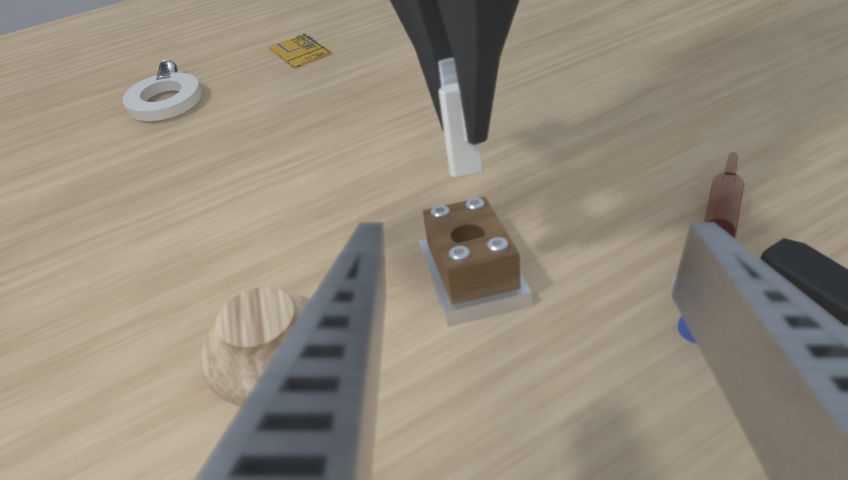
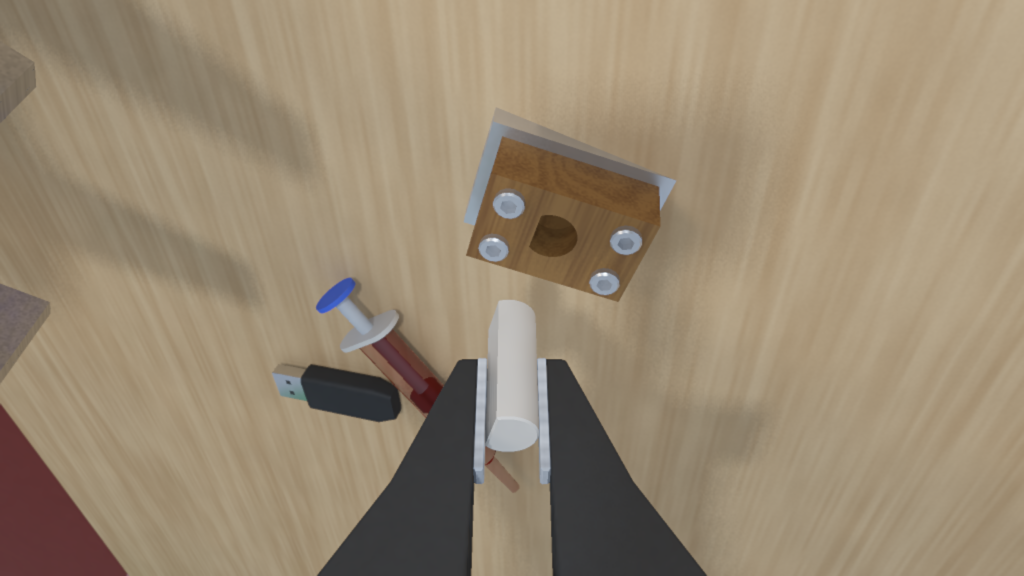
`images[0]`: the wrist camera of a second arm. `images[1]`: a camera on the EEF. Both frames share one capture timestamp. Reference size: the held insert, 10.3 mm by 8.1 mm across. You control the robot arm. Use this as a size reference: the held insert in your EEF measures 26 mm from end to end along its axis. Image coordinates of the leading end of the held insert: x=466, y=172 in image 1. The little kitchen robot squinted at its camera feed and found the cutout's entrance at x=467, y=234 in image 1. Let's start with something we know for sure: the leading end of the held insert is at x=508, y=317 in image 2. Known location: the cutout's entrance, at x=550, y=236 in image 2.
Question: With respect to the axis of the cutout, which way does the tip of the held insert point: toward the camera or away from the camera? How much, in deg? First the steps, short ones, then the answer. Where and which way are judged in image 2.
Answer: If it were straight, the held insert would be seen about 46° from end-on
It's seen about 48° from end-on
Its rear end leans 48 - 46 = 2° away from the camera, so its tip points toward the camera
So: 2 degrees toward

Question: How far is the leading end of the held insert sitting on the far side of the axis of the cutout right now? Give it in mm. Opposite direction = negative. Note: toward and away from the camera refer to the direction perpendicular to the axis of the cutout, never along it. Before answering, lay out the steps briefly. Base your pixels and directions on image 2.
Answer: Image 2: tip at x=508, y=317, cutout at x=550, y=236
Image 1: tip at x=466, y=172, cutout at x=467, y=234
Let g be the gap along the axis, d the offset away from image 2's camera, and s the offset to the right in image 2
s ≈ -5.6 mm
In image 2 it looks 16.4 mm out along the axis: 0.63 g + 0.78 d + 0.02 s = 16.4
In image 1 it looks 1.4 mm across the axis (right is positive): 0.93 d - 0.37 s = 1.4
Solving: g = 27.1 mm, d = -0.7 mm
So: -0.7

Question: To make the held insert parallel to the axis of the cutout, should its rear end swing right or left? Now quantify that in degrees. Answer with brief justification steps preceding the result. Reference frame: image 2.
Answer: Tip at x=508, y=317
20 mm back along its center line: x=508, y=403
If it were straight, that would be at x=491, y=399
The difference has a component of 16.8 px right
At about 5.87 px/mm, that's 16.8 / 5.87 = 2.9 mm
Its rear end leans asin(2.9 / 20) = 8° that way, so its tip points left
So: 8 degrees left
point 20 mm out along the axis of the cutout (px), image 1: x=463, y=183
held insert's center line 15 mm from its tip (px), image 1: x=460, y=125
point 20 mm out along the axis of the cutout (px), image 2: x=540, y=299
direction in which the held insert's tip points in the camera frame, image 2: [0.00, -0.71, 0.70]
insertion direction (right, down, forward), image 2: [0.14, -0.67, 0.73]
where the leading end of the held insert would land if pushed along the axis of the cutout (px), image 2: x=526, y=229
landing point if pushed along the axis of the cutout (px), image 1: x=472, y=243
